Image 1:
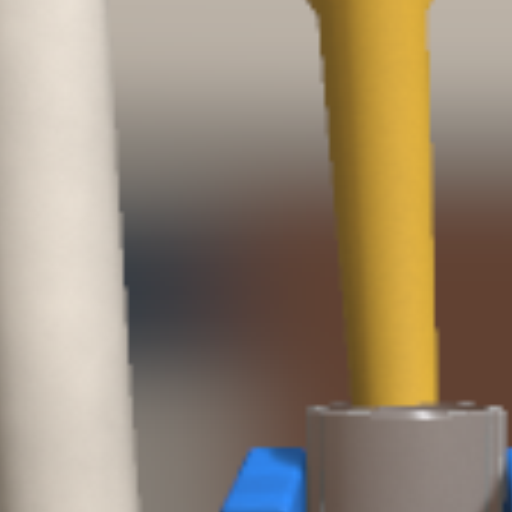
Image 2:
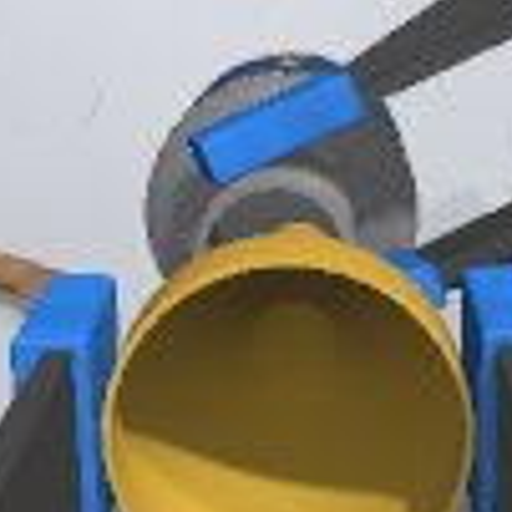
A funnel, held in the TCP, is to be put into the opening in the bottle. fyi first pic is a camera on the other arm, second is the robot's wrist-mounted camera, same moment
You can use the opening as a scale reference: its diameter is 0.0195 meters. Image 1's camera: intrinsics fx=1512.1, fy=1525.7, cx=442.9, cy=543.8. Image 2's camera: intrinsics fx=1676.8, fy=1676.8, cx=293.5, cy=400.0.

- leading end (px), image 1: (394, 405)
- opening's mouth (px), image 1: (405, 407)
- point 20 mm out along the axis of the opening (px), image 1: (405, 227)
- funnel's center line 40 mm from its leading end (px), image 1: (373, 33)
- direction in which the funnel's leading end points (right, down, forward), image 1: [0.05, 0.99, 0.12]
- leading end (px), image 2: (298, 256)
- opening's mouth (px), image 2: (274, 257)
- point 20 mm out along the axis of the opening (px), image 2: (268, 286)
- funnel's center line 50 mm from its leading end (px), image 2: (292, 364)
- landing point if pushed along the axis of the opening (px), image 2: (298, 255)
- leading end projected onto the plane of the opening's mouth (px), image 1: (394, 409)

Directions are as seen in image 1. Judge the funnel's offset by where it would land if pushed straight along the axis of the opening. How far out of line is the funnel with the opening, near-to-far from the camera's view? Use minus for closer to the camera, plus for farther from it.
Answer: -3.2 mm

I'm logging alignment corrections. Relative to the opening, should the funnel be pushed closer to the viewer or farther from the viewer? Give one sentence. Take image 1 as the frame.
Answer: It should be pushed farther from the viewer.

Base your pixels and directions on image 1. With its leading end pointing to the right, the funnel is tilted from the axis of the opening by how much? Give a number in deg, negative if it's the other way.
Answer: +3

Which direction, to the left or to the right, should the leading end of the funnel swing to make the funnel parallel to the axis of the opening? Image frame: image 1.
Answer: left

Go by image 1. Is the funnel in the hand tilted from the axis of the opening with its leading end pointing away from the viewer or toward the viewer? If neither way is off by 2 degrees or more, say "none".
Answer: none

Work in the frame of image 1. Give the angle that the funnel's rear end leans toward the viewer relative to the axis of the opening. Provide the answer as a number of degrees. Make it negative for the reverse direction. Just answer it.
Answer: -1

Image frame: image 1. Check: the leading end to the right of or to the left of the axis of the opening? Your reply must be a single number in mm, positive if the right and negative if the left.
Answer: -1.2

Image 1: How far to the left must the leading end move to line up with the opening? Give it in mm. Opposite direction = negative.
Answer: -1.2
